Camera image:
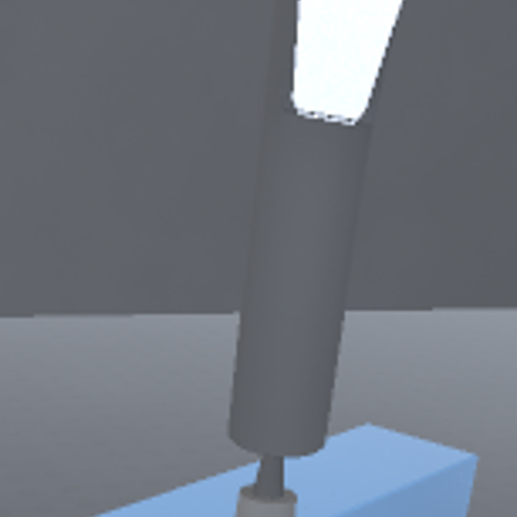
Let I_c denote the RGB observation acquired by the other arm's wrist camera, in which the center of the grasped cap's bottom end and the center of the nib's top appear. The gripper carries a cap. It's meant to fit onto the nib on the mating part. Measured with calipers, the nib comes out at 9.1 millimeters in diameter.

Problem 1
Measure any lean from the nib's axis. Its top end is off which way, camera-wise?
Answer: Toward the camera.
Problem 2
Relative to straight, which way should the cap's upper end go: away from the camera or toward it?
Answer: Its upper end should go away from the camera.
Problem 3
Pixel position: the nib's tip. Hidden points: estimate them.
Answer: [273, 451]
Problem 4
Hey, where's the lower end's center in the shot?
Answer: [276, 438]
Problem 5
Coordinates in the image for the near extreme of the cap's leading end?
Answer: [273, 457]
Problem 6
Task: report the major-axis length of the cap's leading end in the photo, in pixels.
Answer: 98
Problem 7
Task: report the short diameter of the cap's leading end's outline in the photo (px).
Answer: 38
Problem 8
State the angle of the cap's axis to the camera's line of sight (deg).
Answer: 67
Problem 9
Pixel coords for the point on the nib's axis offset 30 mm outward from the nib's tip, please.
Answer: [301, 233]
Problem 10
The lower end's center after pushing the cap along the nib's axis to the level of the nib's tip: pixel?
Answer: [274, 452]
